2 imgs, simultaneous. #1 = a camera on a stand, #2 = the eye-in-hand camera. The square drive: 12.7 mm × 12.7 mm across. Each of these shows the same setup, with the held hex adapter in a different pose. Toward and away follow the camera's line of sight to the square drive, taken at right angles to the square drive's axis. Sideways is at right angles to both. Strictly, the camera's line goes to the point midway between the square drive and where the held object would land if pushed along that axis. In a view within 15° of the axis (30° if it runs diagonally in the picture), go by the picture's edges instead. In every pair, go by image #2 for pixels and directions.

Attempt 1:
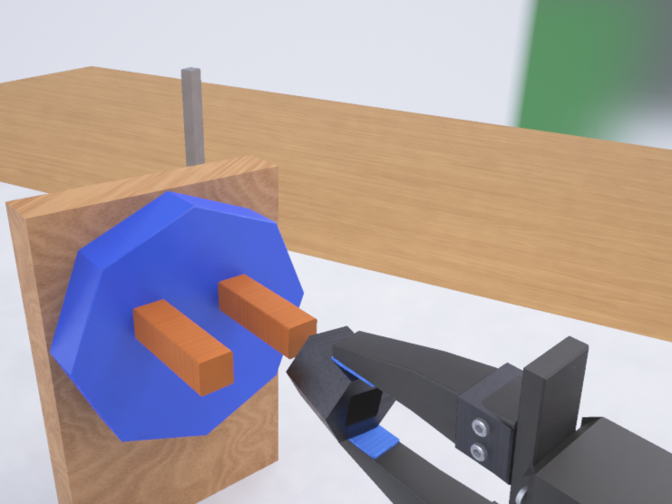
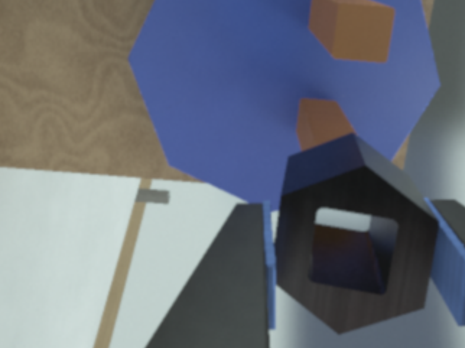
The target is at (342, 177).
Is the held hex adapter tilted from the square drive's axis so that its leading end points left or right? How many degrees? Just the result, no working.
right, 4 degrees
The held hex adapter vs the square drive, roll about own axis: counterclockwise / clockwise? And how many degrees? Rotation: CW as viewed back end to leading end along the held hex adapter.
clockwise, 2 degrees
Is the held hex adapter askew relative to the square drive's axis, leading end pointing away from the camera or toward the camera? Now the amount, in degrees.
away, 10 degrees
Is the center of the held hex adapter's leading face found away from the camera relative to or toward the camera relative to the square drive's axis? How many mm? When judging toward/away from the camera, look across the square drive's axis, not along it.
toward, 2 mm
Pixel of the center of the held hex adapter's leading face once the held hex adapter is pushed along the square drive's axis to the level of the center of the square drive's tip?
(332, 173)
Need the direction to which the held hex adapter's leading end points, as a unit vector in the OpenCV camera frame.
[0.12, -0.10, 0.99]

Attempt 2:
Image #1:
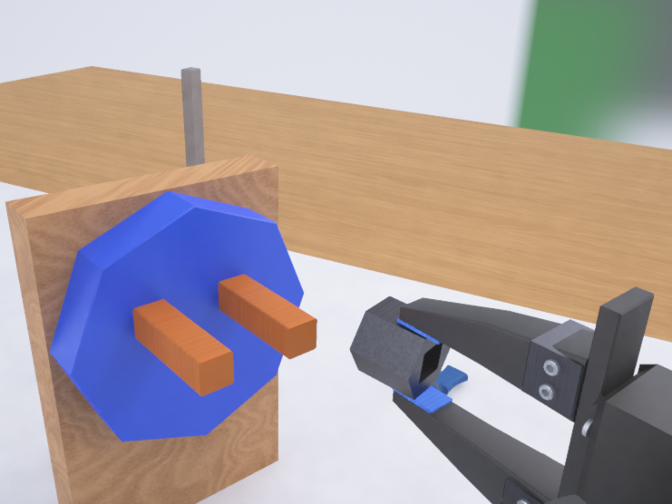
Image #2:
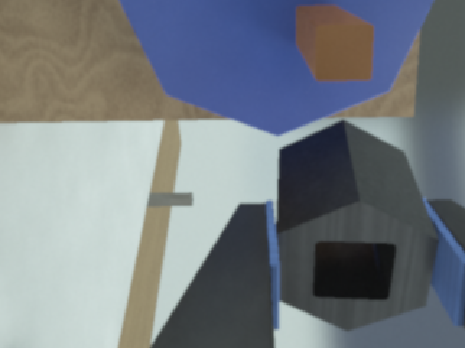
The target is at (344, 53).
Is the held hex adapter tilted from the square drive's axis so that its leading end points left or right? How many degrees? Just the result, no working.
right, 10 degrees
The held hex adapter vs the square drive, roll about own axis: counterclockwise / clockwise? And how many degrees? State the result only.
0 degrees
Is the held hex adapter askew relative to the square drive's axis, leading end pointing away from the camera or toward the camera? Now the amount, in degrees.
toward, 8 degrees
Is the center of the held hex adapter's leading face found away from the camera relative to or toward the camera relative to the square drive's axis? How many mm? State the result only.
away, 21 mm
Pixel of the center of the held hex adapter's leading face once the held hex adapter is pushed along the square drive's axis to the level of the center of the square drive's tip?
(331, 160)
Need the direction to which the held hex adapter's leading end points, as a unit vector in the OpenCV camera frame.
[0.07, -0.43, 0.90]

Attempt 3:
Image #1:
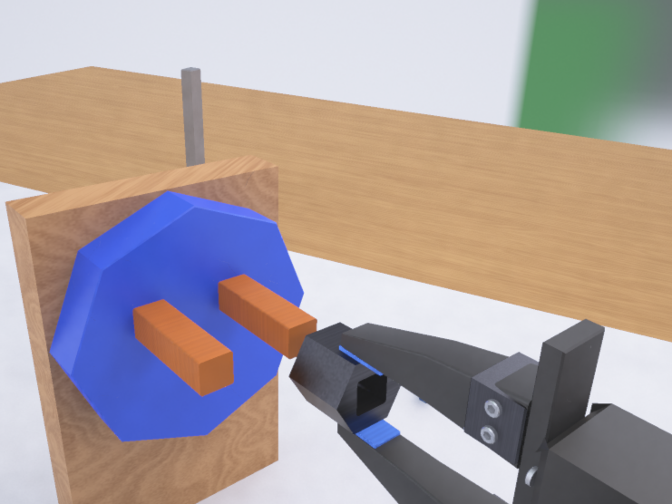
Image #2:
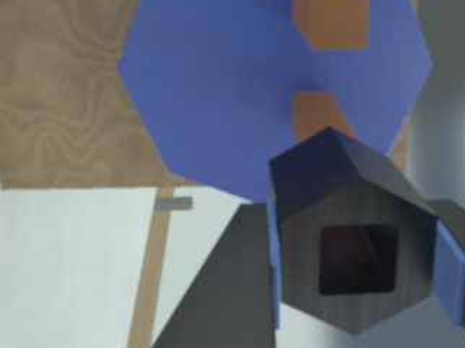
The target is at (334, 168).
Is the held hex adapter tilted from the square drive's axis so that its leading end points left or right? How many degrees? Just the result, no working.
left, 3 degrees
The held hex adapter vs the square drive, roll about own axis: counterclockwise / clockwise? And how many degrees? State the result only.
0 degrees
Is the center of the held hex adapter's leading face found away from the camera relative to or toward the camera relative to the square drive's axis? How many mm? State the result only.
toward, 1 mm
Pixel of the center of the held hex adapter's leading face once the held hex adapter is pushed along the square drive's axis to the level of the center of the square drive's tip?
(320, 168)
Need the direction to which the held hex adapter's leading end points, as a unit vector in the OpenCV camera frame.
[-0.05, -0.23, 0.97]
